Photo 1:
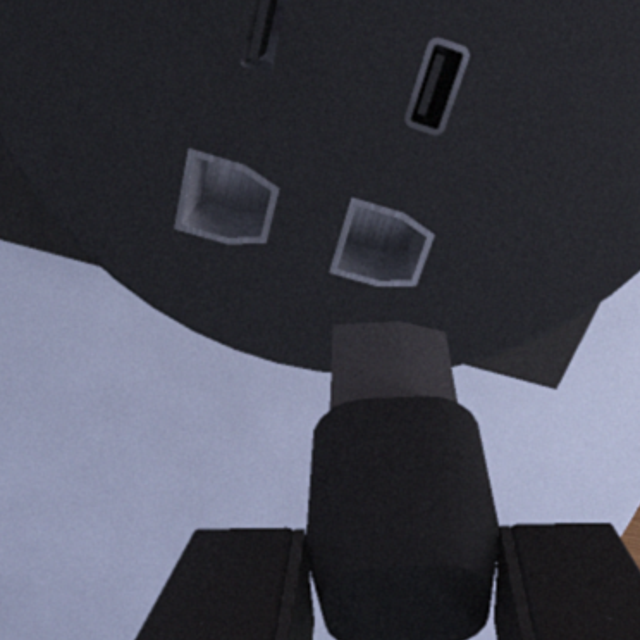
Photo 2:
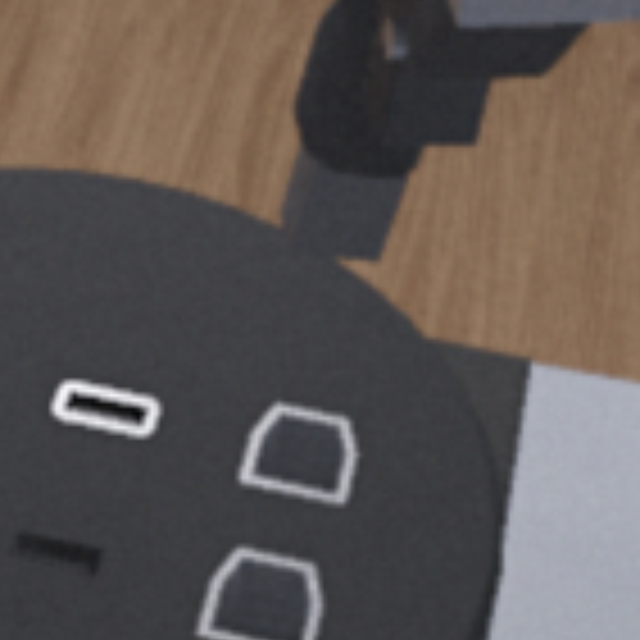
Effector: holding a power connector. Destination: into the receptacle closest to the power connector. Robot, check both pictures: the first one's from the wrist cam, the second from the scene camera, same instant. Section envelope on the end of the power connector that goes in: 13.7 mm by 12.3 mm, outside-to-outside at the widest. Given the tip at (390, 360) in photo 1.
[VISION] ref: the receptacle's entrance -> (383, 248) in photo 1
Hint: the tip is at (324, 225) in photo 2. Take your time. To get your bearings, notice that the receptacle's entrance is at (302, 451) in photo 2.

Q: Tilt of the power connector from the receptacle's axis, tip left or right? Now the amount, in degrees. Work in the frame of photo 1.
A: 1 degree left
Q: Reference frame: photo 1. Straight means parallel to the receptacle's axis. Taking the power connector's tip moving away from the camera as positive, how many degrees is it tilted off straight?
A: -9°
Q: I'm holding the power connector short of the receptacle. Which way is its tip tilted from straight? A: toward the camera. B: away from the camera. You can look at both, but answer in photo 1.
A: A
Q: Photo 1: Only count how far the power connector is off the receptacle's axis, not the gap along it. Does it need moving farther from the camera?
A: Yes.
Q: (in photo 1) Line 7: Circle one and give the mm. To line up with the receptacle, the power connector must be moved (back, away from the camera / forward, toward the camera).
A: Back, away from the camera, 1 mm
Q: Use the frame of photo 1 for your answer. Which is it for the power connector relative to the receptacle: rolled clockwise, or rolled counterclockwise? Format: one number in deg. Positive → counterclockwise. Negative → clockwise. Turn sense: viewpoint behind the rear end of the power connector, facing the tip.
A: 19
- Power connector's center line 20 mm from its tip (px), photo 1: (398, 481)
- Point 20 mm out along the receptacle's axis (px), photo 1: (385, 294)
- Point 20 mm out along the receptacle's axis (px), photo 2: (316, 350)
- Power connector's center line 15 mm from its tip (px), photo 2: (354, 137)
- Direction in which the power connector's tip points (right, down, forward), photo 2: [-0.16, 0.79, 0.59]
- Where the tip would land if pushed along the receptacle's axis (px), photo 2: (293, 450)
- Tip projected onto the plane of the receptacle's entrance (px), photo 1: (384, 242)
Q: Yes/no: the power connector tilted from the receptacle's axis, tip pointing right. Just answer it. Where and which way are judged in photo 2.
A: No
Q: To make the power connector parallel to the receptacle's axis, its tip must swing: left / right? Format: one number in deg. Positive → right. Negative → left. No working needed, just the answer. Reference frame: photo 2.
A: 8
